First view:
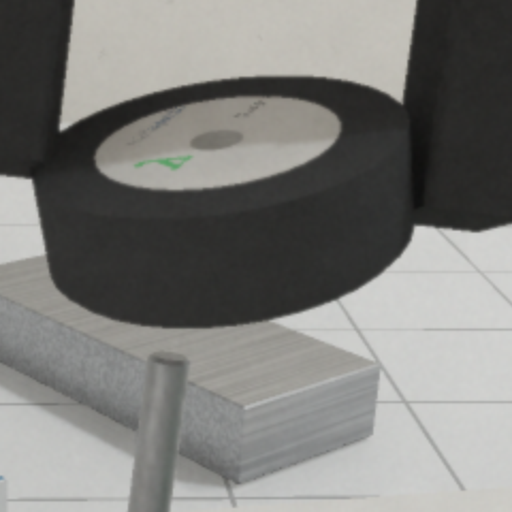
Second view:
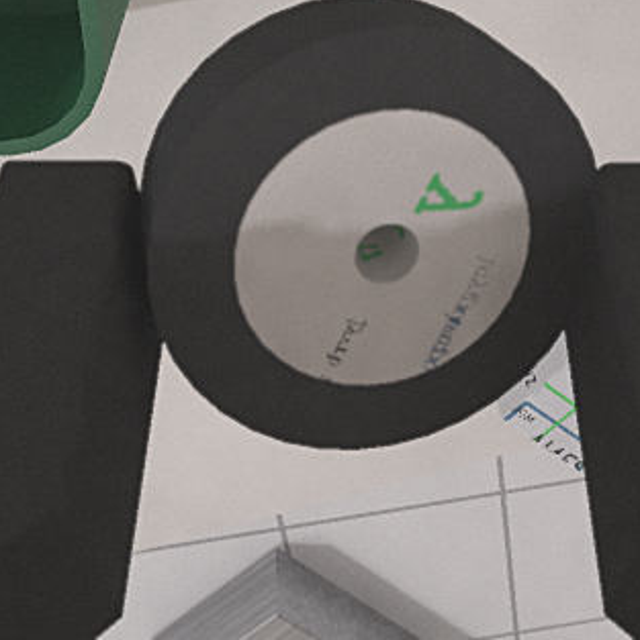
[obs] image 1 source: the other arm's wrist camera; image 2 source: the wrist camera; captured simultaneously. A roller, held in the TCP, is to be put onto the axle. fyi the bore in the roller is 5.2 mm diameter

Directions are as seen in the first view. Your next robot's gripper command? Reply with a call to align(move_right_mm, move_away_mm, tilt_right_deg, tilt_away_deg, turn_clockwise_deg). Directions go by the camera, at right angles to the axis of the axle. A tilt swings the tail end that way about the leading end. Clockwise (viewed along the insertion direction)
align(-4.4, -0.2, 14, 16, 0)

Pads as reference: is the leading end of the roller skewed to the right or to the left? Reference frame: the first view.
Right
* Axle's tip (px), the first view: (169, 355)
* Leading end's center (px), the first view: (229, 246)
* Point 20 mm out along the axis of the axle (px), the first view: (196, 157)
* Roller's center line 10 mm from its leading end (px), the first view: (217, 151)
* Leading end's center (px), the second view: (352, 196)
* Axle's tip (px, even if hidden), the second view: (400, 117)
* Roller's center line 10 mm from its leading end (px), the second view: (383, 247)
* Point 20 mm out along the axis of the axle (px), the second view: (406, 262)
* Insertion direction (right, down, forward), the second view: [-0.01, -0.61, 0.79]
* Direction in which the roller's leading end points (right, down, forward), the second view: [-0.27, -0.36, 0.89]
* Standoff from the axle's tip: 12 mm
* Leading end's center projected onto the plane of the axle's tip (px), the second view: (353, 116)
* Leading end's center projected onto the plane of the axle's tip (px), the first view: (212, 361)

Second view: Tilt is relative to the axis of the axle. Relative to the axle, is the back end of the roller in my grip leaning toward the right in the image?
Yes

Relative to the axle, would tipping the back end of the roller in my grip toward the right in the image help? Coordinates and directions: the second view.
No
